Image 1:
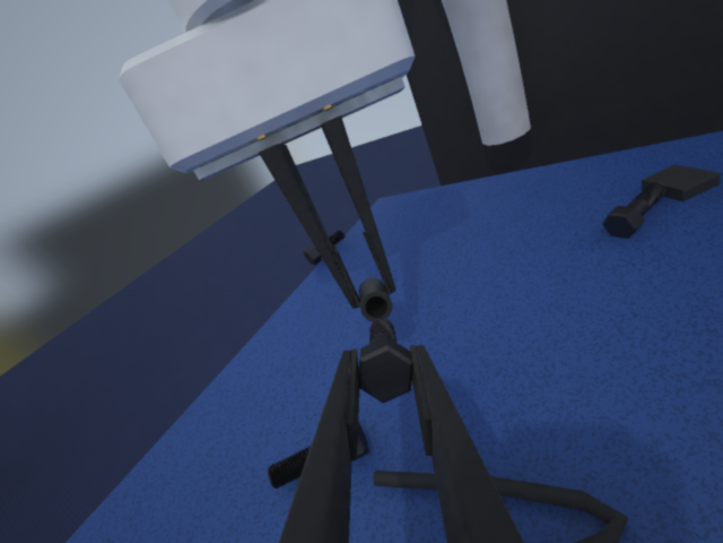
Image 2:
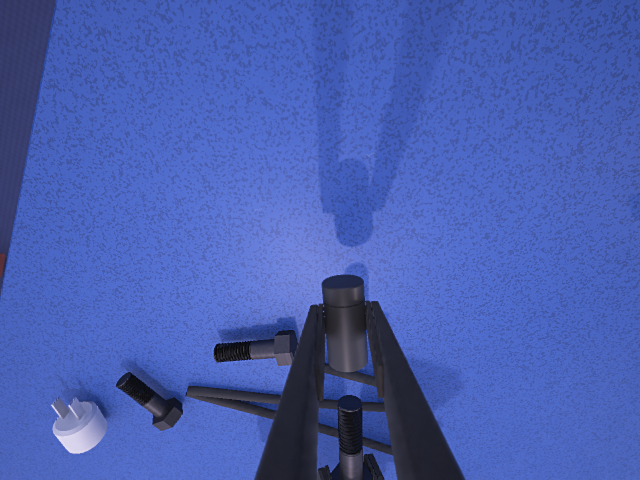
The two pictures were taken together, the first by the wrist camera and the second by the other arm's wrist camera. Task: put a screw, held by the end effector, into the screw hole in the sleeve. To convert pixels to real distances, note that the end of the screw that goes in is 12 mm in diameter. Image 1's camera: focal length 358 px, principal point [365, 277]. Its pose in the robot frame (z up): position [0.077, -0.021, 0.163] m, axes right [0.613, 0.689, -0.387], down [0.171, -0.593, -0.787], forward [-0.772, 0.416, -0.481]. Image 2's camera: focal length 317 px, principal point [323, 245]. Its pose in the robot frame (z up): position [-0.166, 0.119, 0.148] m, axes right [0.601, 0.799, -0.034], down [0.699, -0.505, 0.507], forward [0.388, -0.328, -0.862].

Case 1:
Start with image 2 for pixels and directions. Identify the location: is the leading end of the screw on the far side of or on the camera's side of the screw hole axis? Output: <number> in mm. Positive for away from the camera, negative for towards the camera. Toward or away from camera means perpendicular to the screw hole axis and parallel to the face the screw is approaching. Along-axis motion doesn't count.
4.0
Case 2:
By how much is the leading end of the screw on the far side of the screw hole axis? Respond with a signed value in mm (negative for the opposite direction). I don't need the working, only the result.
4.0
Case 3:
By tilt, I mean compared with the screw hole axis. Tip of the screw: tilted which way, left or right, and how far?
2.6° to the right
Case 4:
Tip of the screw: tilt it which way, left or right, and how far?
2.6° to the left
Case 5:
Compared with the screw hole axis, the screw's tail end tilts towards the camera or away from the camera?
towards
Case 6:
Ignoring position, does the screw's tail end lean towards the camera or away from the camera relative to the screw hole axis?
towards
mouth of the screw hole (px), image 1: [376, 307]
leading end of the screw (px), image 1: [382, 329]
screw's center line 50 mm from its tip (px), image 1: [385, 374]
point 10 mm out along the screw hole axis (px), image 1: [377, 312]
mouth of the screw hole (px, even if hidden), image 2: [348, 360]
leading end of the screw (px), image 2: [349, 402]
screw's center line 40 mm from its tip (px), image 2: [351, 474]
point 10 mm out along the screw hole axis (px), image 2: [349, 380]
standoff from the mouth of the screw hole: 24.9 mm
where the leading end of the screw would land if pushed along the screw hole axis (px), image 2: [346, 355]
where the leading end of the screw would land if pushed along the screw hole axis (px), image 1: [378, 313]
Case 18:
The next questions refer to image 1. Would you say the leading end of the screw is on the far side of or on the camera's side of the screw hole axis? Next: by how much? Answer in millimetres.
far side, 4.0 mm
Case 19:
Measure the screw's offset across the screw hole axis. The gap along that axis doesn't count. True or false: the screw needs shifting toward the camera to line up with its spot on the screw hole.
True
